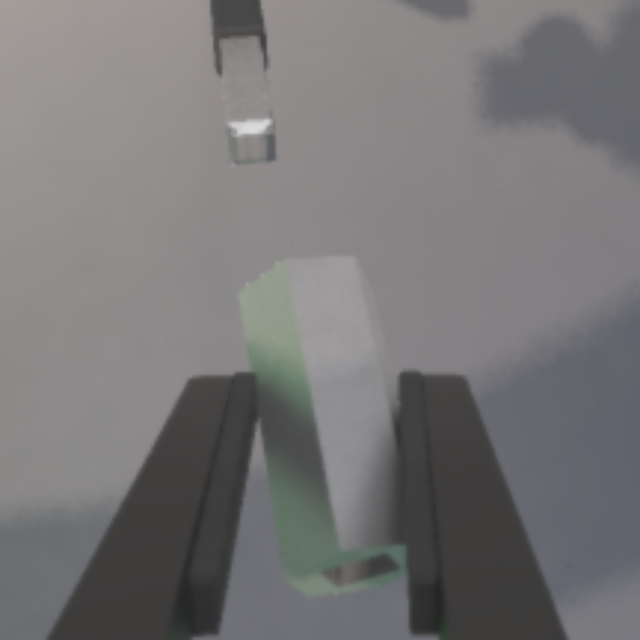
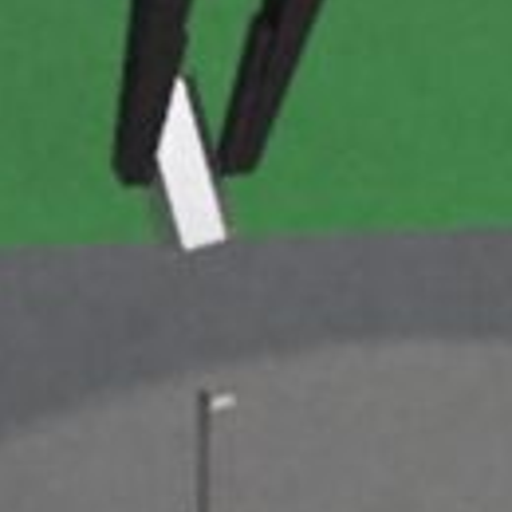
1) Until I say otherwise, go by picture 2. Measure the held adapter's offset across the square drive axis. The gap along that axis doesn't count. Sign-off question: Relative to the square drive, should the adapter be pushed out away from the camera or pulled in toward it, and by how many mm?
Out away from the camera, 1.9 mm

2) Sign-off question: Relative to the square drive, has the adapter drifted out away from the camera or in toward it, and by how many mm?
In toward the camera, 1.9 mm

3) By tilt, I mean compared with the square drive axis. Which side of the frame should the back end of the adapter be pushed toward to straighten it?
Right

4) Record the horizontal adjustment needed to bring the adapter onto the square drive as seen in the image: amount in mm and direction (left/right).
3.5 mm right

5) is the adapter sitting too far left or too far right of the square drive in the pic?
too far left

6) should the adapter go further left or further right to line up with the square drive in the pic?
further right

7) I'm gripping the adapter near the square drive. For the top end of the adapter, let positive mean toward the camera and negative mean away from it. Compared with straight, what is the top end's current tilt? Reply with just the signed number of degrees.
-24

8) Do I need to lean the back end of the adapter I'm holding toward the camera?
Yes.

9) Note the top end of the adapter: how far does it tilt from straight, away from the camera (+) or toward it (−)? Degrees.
24°
